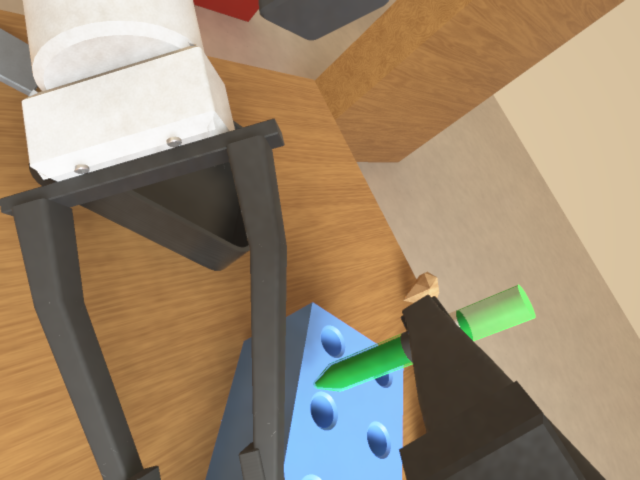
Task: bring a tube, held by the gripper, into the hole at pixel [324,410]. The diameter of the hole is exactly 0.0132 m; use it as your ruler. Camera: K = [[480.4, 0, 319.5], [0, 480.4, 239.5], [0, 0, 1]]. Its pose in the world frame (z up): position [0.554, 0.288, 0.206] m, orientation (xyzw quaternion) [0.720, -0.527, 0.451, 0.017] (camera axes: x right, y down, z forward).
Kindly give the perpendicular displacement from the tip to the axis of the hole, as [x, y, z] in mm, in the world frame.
[-5.3, -12.0, 0.0]

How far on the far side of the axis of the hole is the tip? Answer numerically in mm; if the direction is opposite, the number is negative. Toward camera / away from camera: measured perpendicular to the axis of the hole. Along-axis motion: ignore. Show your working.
Tip at [315, 385], hole at [324, 410]
Gap along the axis ≈ 7.7 mm
Pushed straight in, it lands at [303, 390]
Its miss has a component of 13.4 px towards the camera
Scale that way ≈ 1.74 px/mm
Offset = 13.4 / 1.74 = 7.7 mm
So: -7.7

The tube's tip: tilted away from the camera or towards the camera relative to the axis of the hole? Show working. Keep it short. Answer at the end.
If it were straight, the tube would be seen about 45° from end-on
It's seen about 56° from end-on
Its tail end leans 56 - 45 = 11° away from the camera, so its tip points towards the camera
So: Towards

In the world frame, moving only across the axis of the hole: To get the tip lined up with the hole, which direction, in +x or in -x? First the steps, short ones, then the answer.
Move down in the image ≈ 10.6 mm, along [-0.86, -0.50, 0.00]
Move away from the camera ≈ 7.7 mm, along [0.50, -0.86, 0.00]
x: 10.6 × -0.86 + 7.7 × 0.5 = -5.3 mm
So: -x

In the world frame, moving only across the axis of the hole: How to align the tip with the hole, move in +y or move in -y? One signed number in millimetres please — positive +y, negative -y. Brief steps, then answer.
Move down in the image ≈ 10.6 mm, along [-0.86, -0.50, 0.00]
Move away from the camera ≈ 7.7 mm, along [0.50, -0.86, 0.00]
y: 10.6 × -0.5 + 7.7 × -0.86 = -11.9 mm
So: -11.9
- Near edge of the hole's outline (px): [313, 415]
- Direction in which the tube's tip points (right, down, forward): [-0.78, 0.44, 0.45]
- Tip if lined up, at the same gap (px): [336, 406]
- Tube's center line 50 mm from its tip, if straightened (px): [412, 344]
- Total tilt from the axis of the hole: 11 degrees
